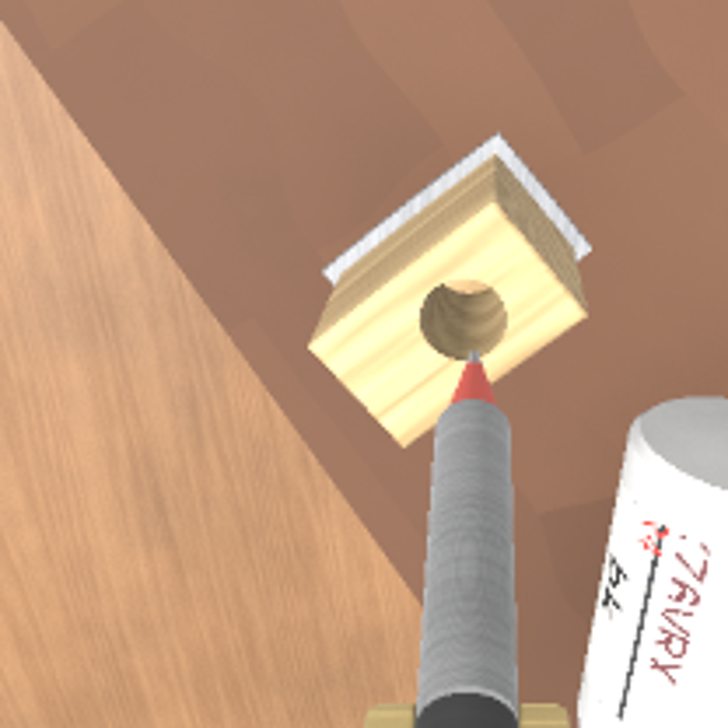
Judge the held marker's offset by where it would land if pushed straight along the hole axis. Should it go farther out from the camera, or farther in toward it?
Farther in toward the camera, 5 mm.
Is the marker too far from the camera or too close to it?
Too far from the camera, by 5 mm.
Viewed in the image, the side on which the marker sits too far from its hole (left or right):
Right
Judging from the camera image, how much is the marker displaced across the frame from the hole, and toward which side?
3 mm toward the right
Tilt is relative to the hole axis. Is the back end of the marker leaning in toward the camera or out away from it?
away
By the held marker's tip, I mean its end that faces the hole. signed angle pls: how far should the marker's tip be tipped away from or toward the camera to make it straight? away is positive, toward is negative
+6°
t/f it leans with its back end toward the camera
false
